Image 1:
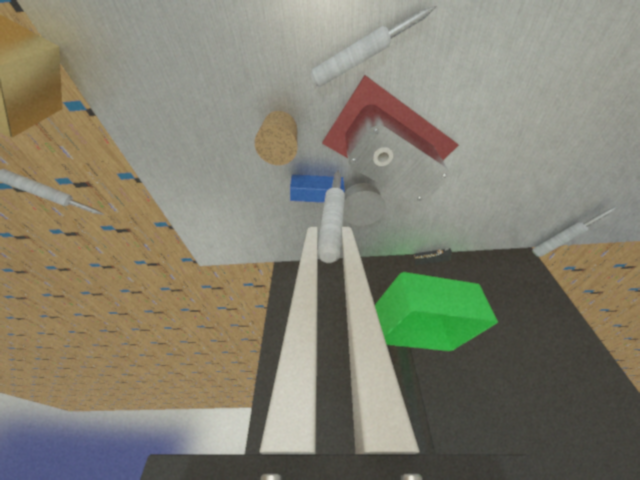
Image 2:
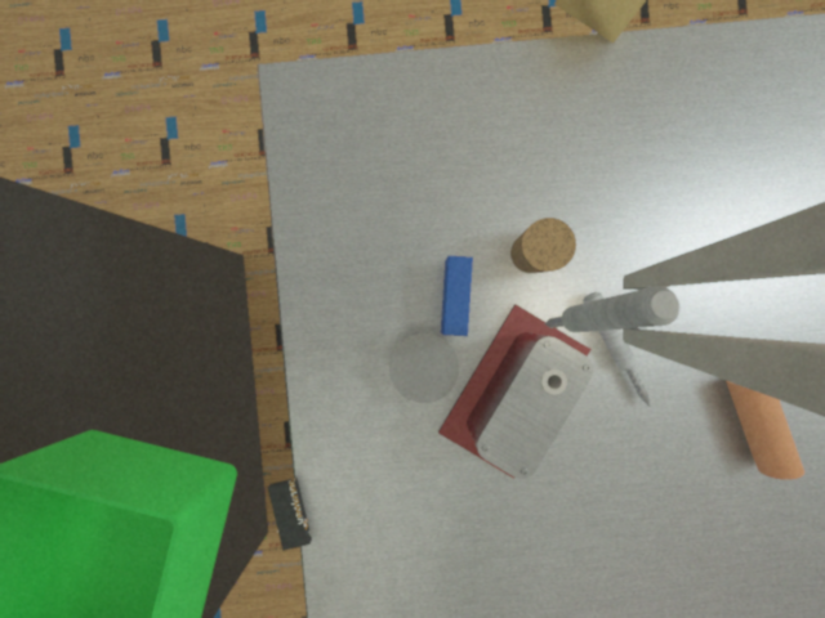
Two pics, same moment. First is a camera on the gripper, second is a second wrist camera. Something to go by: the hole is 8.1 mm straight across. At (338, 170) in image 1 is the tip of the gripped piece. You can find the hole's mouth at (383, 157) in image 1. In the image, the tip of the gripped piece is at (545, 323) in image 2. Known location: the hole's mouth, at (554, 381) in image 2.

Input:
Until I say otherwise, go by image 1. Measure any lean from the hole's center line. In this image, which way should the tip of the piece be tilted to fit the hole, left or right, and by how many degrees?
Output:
Left, 6 degrees
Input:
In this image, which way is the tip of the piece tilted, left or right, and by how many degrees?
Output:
Right, 6 degrees
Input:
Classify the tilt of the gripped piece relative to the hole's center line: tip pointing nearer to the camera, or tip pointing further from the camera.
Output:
Further
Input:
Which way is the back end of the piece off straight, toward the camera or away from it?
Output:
Toward the camera, by 3°.
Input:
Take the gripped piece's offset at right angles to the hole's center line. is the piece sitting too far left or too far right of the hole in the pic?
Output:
too far left
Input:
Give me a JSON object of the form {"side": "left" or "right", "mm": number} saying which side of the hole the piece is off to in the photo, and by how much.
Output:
{"side": "left", "mm": 32.7}
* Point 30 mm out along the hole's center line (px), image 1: (391, 181)
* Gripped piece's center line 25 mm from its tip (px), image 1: (335, 190)
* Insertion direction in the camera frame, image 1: [0.00, -0.73, 0.69]
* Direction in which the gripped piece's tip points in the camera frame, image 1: [0.11, -0.71, 0.70]
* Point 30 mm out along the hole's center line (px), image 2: (582, 396)
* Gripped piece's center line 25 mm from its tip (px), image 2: (568, 320)
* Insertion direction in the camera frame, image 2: [0.00, 0.00, 1.00]
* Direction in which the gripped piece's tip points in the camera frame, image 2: [-0.02, 0.11, 0.99]
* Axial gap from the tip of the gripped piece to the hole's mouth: 5.3 mm
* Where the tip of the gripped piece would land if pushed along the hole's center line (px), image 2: (541, 323)
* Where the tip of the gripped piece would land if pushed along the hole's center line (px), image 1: (337, 166)
